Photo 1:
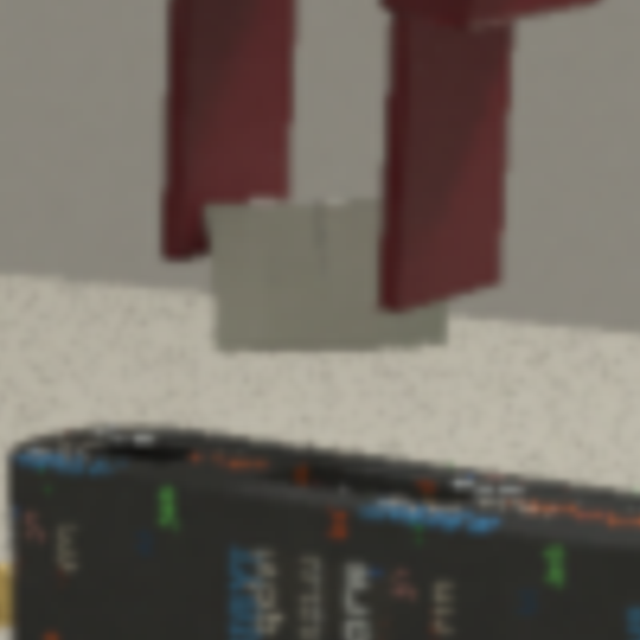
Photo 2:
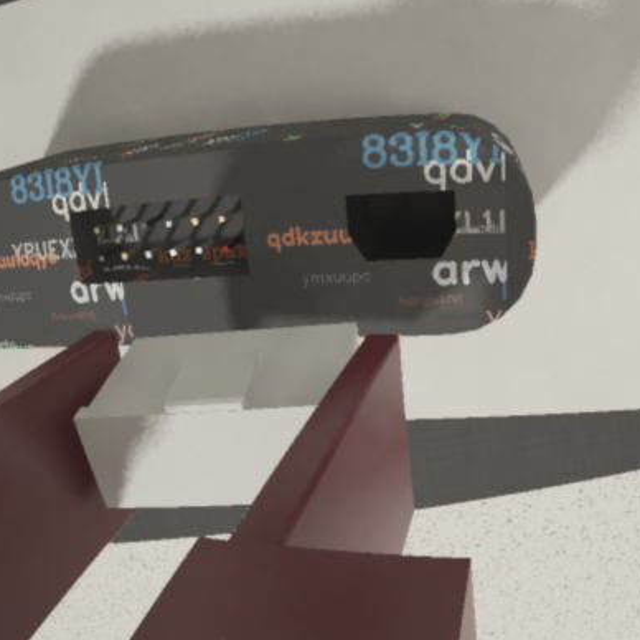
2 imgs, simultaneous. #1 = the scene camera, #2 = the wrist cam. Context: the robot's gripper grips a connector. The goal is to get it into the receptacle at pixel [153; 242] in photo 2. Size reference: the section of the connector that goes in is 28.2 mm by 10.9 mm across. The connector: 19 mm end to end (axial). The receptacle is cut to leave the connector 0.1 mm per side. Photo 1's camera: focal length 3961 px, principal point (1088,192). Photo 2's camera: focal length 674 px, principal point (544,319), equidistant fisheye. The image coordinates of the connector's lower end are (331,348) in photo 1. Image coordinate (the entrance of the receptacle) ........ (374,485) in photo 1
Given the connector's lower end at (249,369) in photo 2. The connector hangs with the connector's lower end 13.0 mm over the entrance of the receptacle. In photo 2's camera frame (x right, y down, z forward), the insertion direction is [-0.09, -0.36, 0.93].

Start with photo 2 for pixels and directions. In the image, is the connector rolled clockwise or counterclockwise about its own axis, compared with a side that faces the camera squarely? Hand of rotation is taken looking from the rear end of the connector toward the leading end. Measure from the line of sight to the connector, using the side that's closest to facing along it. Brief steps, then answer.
Across its leading end, its midline runs from (146,376) to (360,362)
Square to the camera, that would run from (145,327) to (353,409)
So it's rolled about 28° counterclockwise
Answer: Counterclockwise
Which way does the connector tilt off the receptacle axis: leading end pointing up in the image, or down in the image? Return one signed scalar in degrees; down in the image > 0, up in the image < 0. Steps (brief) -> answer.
Leading end at (249,369)
10 mm back along its center line: (233,414)
If it were straight, that would be at (222,409)
The difference has a component of 5.6 px down in the image
At about 8.22 px/mm, that's 5.6 / 8.22 = 0.7 mm
Its rear end leans asin(0.7 / 10) = 4° that way, so its leading end points up in the image
Answer: -4
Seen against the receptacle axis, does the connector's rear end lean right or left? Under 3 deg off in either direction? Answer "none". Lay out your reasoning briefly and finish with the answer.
Leading end at (249,369)
10 mm back along its center line: (233,414)
If it were straight, that would be at (222,409)
The difference has a component of 9.6 px right
At about 8.15 px/mm, that's 9.6 / 8.15 = 1.2 mm
Its rear end leans asin(1.2 / 10) = 7° that way, so its leading end points left
Answer: Right
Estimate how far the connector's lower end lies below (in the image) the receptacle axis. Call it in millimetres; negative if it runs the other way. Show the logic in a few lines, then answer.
Leading end at (249,369), receptacle at (153,242)
Gap along the axis ≈ 13.0 mm
Pushed straight in, it lands at (277,329)
Its miss has a component of 94.7 px down in the image
Scale that way ≈ 6.94 px/mm
Offset = 94.7 / 6.94 = 13.6 mm
Answer: +13.6
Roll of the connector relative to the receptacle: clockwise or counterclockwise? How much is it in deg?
Clockwise, 1 deg
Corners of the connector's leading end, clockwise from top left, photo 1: (215,353), (271,347), (448,344), (394,350)
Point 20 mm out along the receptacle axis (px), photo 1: (375,322)
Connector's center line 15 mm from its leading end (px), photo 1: (325,229)
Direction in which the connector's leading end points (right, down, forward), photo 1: [0.04, 1.00, 0.02]
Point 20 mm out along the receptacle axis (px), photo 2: (81,288)
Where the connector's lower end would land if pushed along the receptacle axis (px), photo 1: (331,450)
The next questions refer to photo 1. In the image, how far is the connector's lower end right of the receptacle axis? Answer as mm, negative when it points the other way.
-5.3
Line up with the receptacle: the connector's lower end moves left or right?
Right
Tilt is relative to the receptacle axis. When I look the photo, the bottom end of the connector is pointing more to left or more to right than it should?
right
